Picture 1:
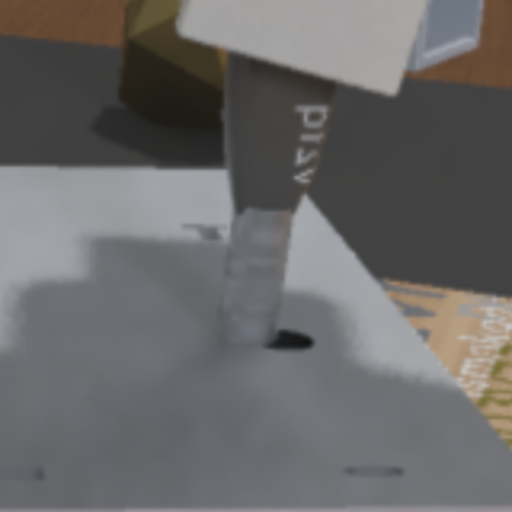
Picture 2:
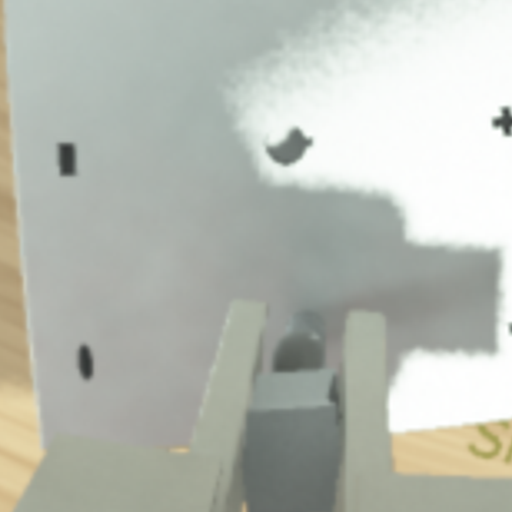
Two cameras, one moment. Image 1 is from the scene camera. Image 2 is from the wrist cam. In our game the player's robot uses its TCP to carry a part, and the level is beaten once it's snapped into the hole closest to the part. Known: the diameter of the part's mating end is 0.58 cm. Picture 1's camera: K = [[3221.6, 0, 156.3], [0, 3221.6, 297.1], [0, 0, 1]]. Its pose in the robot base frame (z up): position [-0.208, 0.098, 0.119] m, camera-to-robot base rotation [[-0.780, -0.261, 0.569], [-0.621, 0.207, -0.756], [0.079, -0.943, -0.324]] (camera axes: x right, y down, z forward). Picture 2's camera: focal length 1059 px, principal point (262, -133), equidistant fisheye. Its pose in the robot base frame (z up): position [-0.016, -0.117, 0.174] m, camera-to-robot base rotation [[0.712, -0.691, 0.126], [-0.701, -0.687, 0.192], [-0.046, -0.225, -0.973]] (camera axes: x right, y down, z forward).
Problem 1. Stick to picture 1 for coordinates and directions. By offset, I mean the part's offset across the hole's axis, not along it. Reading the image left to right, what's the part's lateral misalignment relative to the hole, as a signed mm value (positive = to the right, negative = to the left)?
-3.5 mm
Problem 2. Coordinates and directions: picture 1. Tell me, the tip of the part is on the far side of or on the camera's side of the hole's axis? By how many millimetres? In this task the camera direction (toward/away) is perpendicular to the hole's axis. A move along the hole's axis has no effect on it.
camera's side, 0.4 mm
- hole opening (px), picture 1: (283, 340)
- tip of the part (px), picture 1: (246, 335)
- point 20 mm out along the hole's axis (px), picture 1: (302, 140)
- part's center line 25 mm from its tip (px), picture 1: (280, 86)
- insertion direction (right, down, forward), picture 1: [-0.08, 0.94, 0.32]
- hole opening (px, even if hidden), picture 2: (304, 351)
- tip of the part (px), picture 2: (305, 329)
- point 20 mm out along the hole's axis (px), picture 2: (303, 385)
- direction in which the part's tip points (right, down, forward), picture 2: [0.06, 0.19, 0.98]
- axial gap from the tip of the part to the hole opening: 0.3 mm
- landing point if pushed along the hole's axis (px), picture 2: (305, 328)
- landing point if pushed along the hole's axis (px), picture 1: (246, 337)
